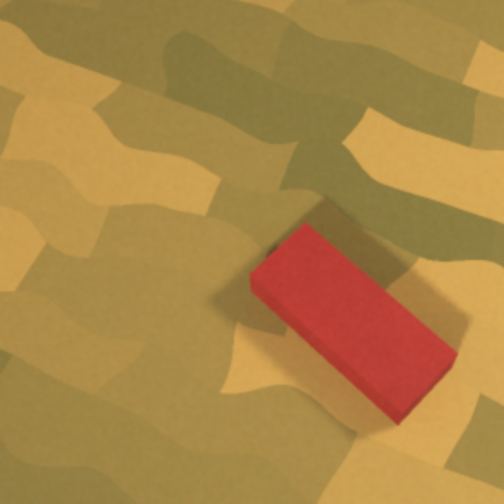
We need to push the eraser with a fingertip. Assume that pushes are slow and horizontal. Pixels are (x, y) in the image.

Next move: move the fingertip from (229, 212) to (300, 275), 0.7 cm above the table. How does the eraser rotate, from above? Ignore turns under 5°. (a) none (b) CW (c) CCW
a
